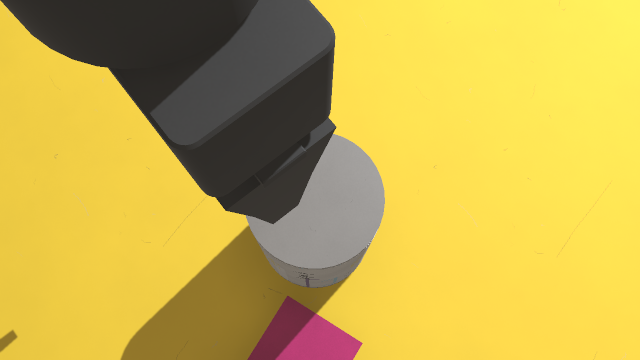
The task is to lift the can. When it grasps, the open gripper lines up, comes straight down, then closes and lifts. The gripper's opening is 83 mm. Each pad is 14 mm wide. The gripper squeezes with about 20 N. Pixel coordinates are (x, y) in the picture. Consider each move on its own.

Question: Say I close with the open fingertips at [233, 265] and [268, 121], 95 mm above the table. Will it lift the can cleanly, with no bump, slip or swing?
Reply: No.

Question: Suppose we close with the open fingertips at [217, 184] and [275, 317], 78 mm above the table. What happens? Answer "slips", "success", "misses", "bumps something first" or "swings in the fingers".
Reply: slips

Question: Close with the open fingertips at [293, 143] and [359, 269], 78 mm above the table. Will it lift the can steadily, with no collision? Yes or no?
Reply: Yes
